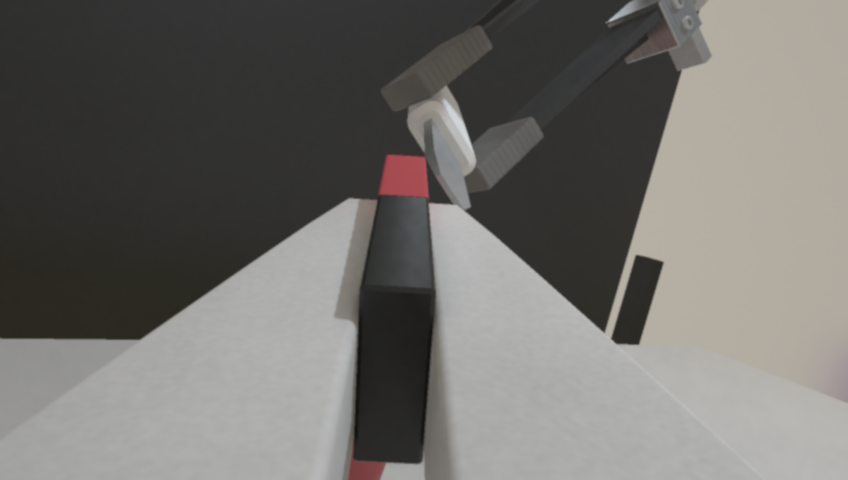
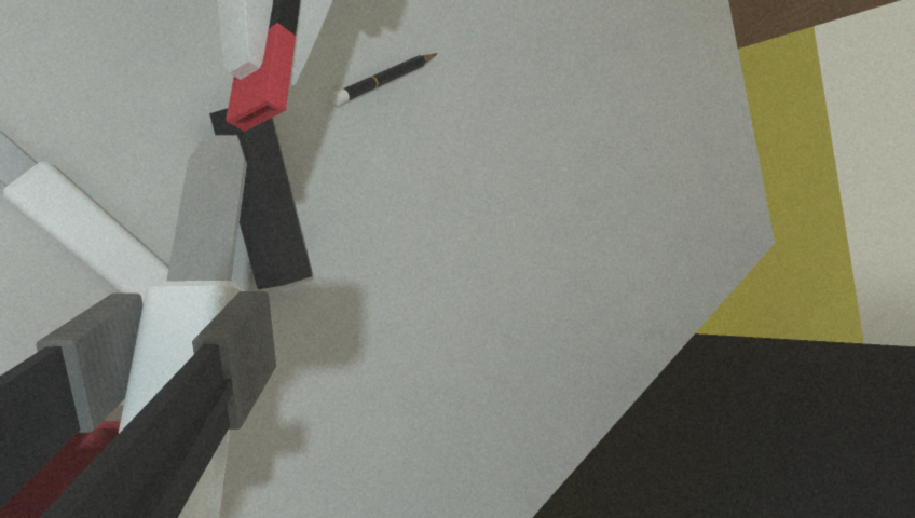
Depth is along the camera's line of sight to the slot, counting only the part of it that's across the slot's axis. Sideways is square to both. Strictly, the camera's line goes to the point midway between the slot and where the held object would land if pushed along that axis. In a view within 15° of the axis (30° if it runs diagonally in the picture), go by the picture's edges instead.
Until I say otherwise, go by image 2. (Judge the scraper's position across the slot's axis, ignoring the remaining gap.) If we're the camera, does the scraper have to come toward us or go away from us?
away from us

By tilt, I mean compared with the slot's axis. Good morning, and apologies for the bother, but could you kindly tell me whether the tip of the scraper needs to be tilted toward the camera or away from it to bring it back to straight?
Toward

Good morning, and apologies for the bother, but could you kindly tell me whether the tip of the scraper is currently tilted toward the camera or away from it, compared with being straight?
Away

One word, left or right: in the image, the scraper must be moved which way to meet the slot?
right

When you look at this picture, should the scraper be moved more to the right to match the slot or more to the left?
right

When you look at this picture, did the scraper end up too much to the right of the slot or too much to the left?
left

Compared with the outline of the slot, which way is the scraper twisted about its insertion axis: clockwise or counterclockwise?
It's twisted clockwise.

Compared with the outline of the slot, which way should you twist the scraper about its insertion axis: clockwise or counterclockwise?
Twist it counterclockwise.

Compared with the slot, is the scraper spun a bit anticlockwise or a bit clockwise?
clockwise
